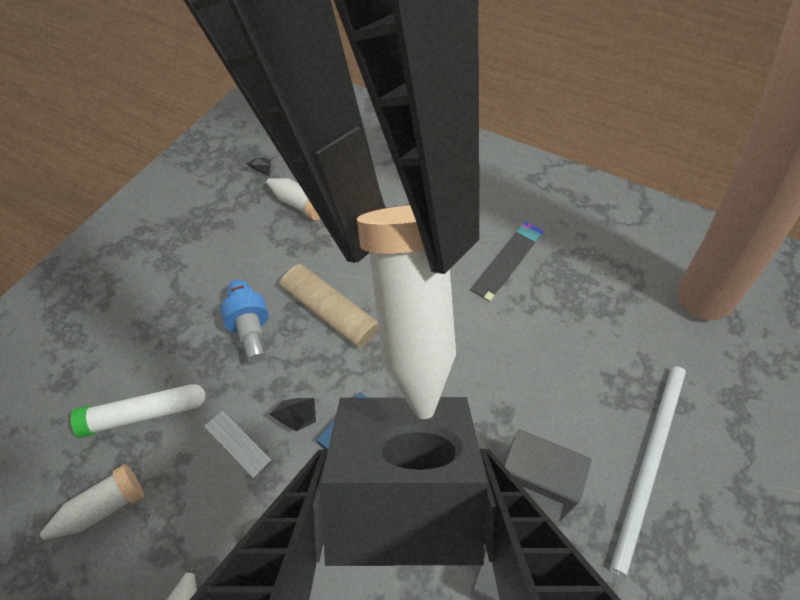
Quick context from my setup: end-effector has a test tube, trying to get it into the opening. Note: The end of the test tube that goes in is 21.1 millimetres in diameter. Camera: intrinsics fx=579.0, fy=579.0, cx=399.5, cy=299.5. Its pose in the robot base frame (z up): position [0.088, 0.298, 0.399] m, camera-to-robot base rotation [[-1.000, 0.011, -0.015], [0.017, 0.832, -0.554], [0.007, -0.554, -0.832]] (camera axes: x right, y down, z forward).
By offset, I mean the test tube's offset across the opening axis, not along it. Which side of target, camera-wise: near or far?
Near.

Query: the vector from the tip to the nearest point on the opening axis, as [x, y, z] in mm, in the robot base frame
[1.6, -1.1, -0.9]

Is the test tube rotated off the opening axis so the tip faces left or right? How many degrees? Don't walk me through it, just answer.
right, 5.3 deg

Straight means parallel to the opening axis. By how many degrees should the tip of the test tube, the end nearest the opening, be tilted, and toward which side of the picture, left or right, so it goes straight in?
5.3° to the left

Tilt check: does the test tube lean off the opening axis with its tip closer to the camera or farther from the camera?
farther

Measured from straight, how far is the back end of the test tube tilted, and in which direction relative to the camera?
1.9°, toward the camera

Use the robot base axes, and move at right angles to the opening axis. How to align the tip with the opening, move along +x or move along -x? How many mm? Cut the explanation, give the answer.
+x, 1.6 mm

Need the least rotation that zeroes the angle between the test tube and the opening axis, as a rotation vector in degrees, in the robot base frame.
[2, -4, -3]

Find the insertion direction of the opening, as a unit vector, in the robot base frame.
[0.00, 0.64, -0.77]

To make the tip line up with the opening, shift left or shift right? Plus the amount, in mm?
left, 1.7 mm

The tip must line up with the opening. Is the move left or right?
left

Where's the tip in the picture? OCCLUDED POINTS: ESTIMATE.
[424, 414]

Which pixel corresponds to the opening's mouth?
[418, 445]

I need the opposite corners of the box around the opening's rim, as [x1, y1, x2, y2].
[381, 426, 455, 465]

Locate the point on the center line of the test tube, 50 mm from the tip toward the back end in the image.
[408, 249]

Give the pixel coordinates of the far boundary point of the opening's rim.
[419, 426]

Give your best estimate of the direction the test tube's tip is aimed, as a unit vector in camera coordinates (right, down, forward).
[0.10, 0.94, 0.32]

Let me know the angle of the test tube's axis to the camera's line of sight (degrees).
60.3 deg

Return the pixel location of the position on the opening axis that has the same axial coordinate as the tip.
[418, 412]

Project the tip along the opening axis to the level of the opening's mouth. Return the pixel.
[424, 447]
